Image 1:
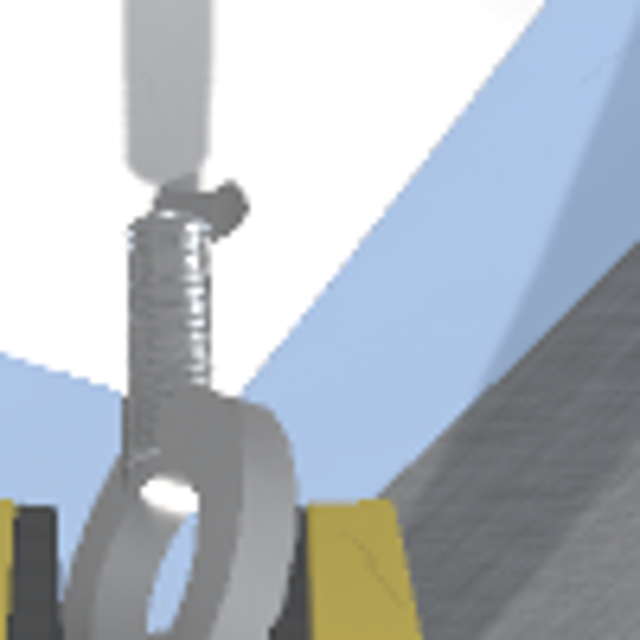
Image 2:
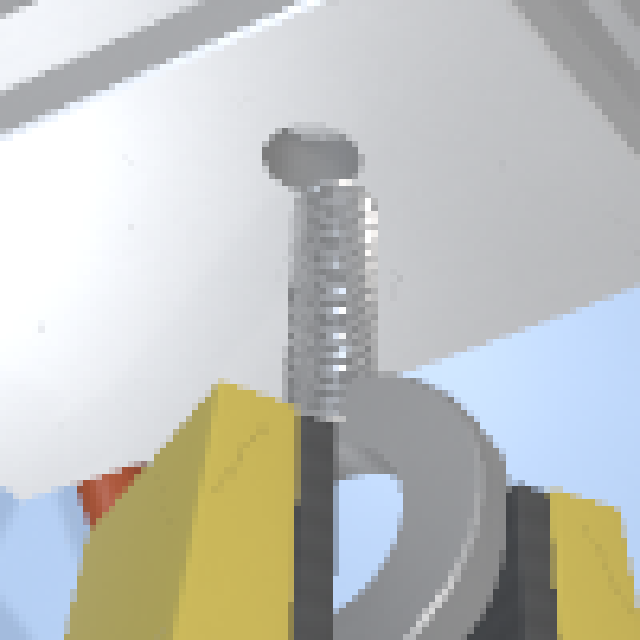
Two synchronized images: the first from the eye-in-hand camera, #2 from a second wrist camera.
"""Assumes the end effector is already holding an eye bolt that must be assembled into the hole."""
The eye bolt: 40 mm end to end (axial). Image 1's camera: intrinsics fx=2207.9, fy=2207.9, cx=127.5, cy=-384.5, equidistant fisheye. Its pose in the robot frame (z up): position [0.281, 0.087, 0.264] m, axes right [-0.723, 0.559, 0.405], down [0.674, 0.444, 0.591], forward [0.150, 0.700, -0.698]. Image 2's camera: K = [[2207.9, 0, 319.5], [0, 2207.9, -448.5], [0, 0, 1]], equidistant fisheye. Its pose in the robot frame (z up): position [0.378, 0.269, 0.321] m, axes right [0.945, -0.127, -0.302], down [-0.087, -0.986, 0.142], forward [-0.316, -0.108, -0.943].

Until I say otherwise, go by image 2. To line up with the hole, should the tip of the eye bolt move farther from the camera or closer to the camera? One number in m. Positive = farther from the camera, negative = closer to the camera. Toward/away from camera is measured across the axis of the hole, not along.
-0.0014

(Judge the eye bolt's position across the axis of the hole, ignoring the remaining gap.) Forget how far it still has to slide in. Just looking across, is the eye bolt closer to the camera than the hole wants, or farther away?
farther away

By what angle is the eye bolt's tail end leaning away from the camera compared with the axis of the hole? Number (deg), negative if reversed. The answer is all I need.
-1

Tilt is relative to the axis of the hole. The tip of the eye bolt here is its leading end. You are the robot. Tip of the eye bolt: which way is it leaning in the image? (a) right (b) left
b

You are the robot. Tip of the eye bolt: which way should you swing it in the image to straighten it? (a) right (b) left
a
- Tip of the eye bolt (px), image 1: [167, 236]
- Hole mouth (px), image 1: [199, 209]
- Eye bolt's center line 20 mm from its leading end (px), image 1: [169, 468]
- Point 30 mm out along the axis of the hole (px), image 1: [230, 552]
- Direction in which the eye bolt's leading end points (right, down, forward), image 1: [0.01, -0.50, 0.87]
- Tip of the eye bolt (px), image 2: [335, 208]
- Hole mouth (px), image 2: [312, 159]
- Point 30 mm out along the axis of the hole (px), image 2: [271, 509]
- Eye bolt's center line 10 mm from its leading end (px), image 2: [332, 317]
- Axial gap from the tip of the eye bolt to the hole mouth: 0.0031 m
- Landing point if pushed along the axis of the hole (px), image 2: [338, 176]
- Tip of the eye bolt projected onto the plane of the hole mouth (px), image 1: [164, 205]
